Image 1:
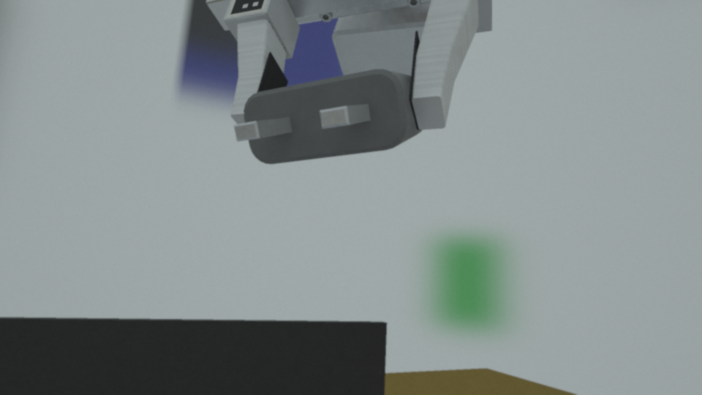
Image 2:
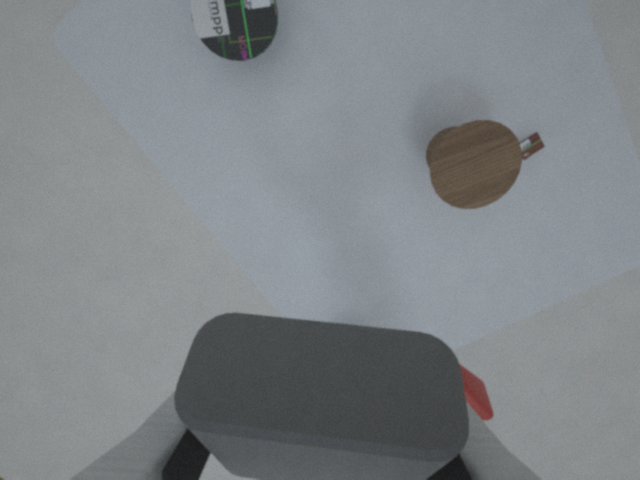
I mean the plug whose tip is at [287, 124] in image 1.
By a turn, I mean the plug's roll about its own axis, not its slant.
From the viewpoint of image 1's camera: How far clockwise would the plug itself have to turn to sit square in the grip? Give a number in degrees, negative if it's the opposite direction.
+4
